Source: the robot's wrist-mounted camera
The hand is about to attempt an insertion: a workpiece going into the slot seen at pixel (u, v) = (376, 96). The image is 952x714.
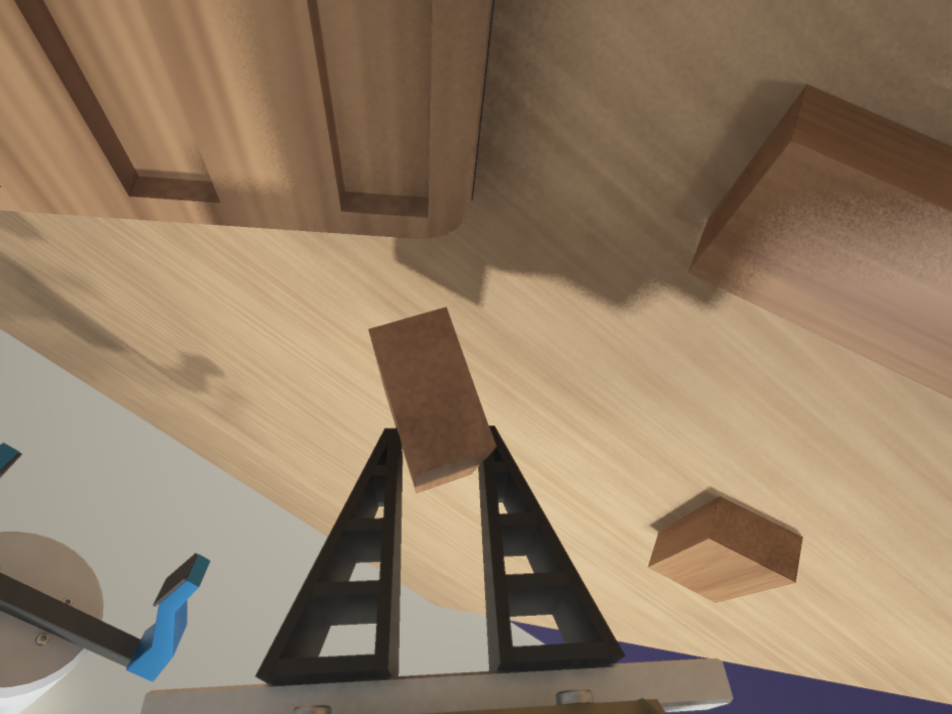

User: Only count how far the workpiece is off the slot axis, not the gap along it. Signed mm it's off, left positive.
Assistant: -11 mm
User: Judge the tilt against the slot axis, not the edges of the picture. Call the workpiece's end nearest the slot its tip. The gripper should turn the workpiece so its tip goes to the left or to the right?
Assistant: So the tip goes to the right.
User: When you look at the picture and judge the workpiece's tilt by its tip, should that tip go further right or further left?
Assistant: The tip should go further right.
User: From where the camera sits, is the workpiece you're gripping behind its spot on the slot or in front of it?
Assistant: Behind
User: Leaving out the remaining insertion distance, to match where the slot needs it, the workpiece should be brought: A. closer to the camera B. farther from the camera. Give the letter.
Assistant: A
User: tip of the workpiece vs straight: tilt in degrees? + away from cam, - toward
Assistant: -12°
